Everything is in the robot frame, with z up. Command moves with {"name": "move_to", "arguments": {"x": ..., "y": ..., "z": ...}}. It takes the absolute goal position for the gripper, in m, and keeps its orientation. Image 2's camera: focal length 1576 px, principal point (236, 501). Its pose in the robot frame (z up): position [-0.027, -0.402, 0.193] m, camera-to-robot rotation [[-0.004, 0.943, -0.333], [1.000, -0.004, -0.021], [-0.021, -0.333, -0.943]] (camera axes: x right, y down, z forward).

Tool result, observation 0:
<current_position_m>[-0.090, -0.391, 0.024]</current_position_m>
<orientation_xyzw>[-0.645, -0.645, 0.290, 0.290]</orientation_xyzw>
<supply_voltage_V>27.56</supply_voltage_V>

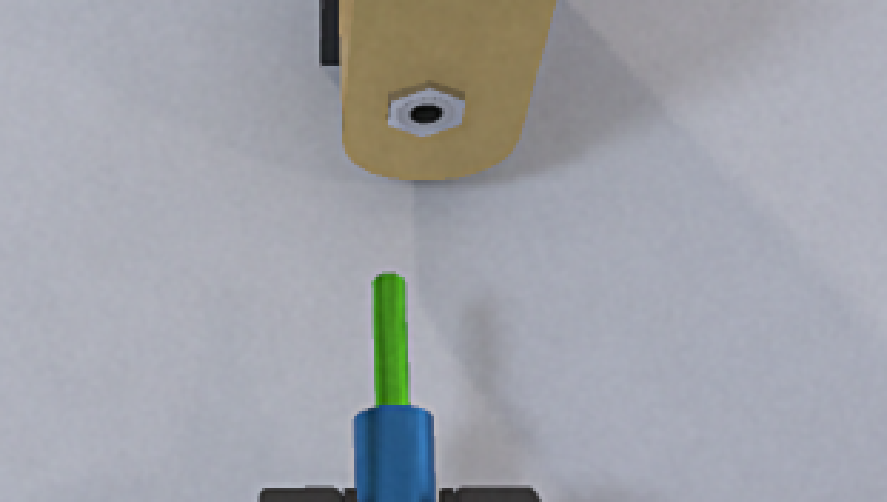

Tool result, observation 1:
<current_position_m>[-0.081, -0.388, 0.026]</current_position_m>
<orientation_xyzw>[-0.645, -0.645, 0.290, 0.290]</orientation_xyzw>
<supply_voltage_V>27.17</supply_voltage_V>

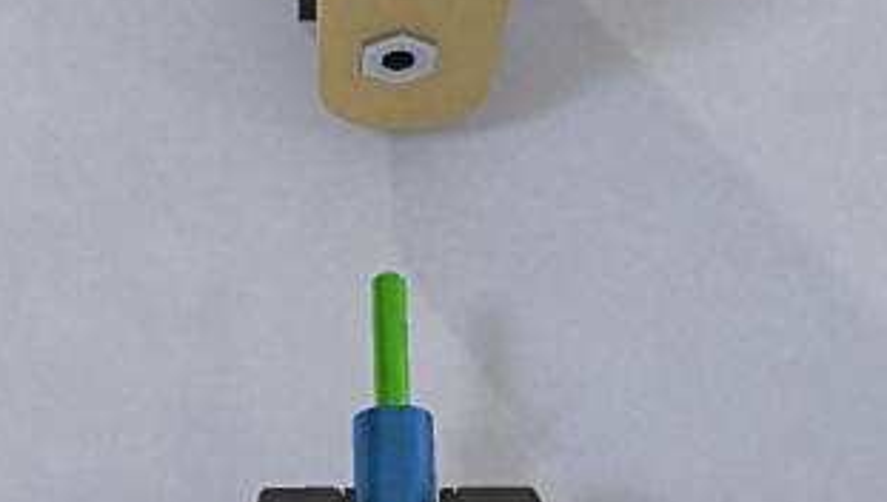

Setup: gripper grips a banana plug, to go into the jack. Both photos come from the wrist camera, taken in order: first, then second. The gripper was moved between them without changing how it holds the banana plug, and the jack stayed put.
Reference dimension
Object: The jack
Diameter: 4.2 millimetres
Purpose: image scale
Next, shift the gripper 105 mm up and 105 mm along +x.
{"name": "move_to", "arguments": {"x": 0.024, "y": -0.388, "z": 0.131}}
